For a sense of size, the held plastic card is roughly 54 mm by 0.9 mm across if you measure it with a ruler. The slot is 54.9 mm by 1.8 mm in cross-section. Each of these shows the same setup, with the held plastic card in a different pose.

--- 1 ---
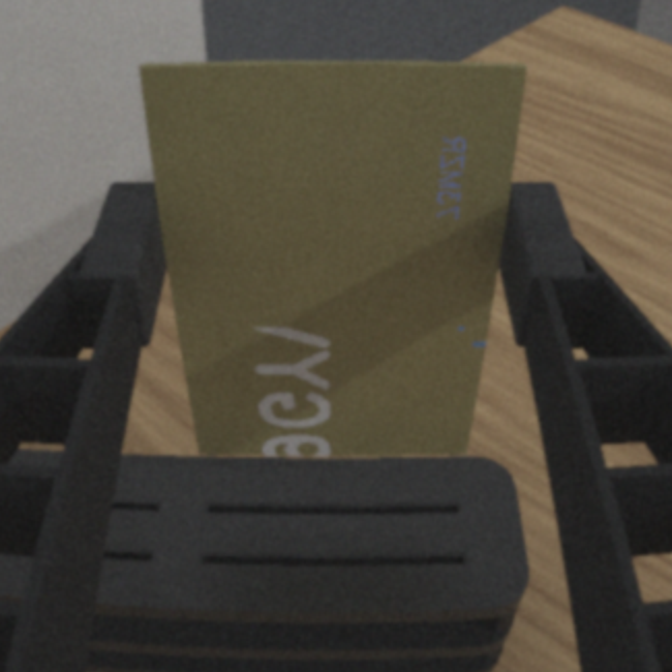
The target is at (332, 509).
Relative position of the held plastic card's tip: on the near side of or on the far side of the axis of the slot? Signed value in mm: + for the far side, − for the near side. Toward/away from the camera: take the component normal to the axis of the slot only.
0.0
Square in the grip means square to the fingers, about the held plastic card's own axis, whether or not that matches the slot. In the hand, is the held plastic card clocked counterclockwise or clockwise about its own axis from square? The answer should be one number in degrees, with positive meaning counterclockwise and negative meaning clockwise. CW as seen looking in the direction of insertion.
0
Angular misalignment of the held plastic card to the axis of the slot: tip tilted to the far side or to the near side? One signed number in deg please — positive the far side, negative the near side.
0
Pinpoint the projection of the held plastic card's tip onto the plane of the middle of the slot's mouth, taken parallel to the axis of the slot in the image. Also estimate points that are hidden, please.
(332, 509)
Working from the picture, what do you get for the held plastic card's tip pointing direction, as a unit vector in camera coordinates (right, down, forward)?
[0.00, 0.78, 0.62]

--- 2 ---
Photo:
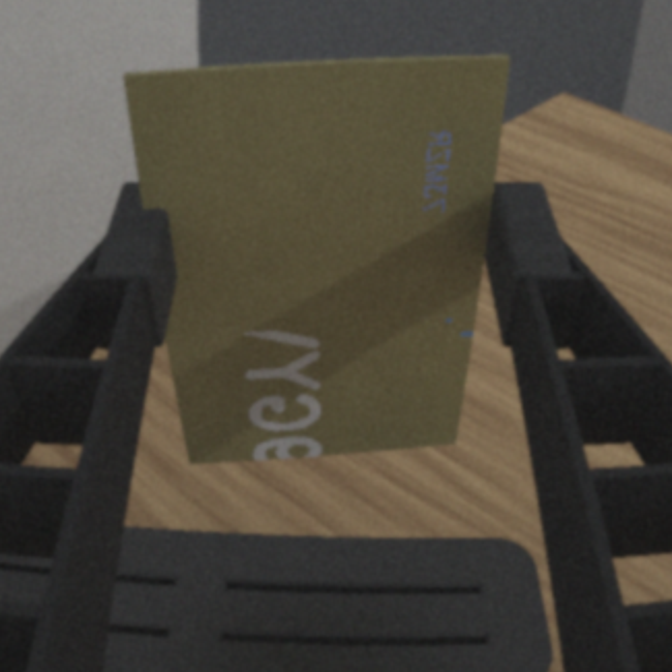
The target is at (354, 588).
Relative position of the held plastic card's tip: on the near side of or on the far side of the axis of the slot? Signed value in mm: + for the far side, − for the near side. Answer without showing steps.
+12.2
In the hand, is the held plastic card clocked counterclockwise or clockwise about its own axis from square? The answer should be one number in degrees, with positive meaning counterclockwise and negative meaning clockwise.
+6
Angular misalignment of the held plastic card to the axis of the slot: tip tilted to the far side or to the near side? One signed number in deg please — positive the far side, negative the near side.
+6
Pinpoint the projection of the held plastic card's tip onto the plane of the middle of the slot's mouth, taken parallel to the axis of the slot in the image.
(318, 541)
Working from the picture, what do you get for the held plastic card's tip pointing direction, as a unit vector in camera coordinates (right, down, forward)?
[0.00, 0.78, 0.62]

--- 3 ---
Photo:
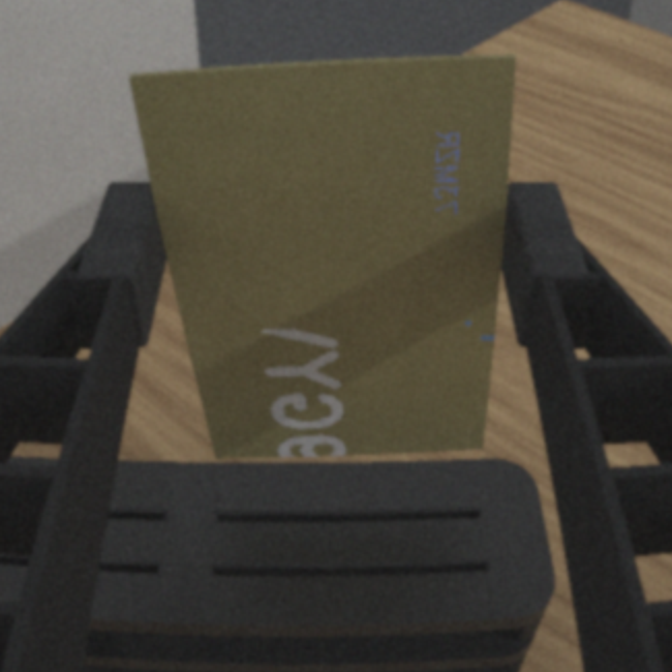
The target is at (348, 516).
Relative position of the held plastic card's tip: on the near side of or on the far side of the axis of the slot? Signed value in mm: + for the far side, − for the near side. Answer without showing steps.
+6.2
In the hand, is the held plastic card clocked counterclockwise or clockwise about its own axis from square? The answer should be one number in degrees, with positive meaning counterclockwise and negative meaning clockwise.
0
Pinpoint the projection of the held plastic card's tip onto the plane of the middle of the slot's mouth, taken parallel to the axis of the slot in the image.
(347, 492)
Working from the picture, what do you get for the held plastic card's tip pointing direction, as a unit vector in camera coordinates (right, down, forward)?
[0.06, 0.78, 0.62]

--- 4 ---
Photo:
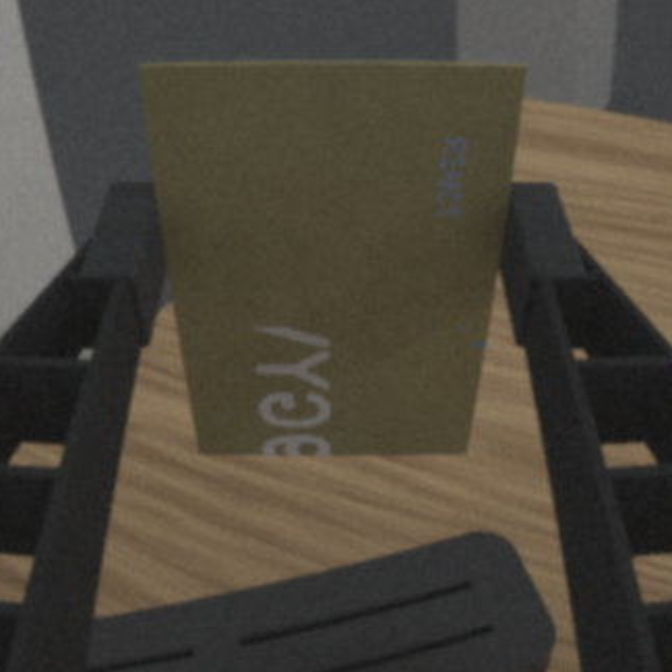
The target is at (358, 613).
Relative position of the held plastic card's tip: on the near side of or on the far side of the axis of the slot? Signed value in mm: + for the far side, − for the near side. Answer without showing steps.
+11.1
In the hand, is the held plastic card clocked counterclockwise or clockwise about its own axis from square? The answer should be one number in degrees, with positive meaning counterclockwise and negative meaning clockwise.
0
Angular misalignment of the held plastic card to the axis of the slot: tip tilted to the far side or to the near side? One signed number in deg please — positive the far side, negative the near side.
+5
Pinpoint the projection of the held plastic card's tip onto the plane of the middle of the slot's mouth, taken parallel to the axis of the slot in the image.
(343, 575)
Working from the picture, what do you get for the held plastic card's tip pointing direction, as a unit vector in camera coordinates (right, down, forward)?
[0.00, 0.78, 0.62]

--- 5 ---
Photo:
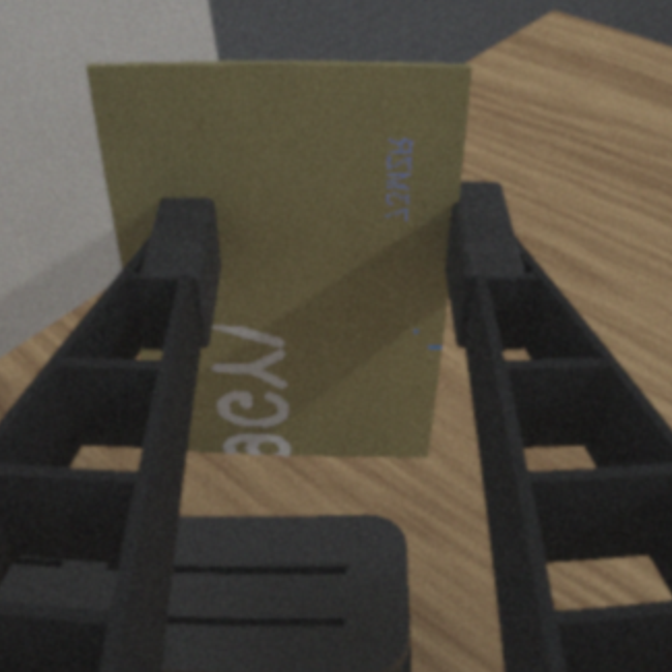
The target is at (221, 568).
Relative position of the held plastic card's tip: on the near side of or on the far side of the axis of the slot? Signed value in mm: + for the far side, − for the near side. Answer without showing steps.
+3.3
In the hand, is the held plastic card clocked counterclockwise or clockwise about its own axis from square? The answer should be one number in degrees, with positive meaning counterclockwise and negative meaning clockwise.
-1
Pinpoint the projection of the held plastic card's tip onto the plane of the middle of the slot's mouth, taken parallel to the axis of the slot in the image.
(309, 532)
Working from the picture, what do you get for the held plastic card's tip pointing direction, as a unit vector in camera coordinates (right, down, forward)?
[0.00, 0.78, 0.62]
